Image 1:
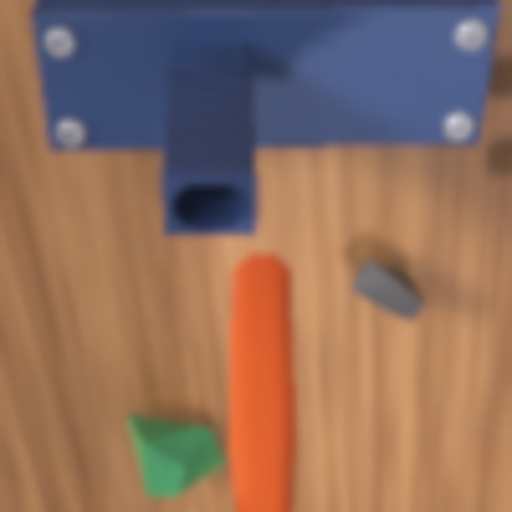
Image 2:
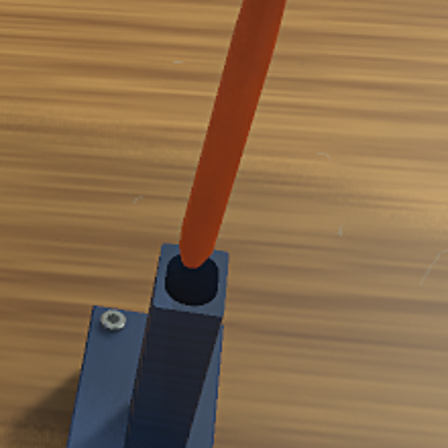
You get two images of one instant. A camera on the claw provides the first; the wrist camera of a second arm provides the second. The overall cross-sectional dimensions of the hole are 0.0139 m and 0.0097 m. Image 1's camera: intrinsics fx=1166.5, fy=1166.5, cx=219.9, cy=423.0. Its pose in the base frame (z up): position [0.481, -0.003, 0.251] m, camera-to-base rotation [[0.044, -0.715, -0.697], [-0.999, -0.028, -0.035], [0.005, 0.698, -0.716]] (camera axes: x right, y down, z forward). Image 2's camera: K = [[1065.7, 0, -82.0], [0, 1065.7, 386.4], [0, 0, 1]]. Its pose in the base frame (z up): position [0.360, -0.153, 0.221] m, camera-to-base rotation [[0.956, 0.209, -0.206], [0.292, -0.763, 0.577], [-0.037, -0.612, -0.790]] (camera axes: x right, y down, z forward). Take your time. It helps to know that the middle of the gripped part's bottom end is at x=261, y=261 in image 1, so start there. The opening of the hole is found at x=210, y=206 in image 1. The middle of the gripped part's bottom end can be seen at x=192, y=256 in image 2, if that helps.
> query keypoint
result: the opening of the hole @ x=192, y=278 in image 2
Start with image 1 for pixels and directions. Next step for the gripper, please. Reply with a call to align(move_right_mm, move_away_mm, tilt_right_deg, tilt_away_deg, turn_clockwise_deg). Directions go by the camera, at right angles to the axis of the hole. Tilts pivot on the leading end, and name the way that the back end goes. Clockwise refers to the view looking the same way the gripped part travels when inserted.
align(-8.8, -1.7, 1, 2, 0)
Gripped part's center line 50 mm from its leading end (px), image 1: x=263, y=464
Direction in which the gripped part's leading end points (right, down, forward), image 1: [0.02, -0.67, 0.74]
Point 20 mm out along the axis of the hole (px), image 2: x=211, y=198
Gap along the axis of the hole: 14 mm
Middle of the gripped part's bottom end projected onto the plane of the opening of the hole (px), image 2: x=179, y=311
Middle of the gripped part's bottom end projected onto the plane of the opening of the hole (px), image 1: x=259, y=213
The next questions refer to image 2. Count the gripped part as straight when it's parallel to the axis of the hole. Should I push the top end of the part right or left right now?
Left
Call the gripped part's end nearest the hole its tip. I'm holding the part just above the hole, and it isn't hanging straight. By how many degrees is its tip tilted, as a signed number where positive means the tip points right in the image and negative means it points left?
-2°
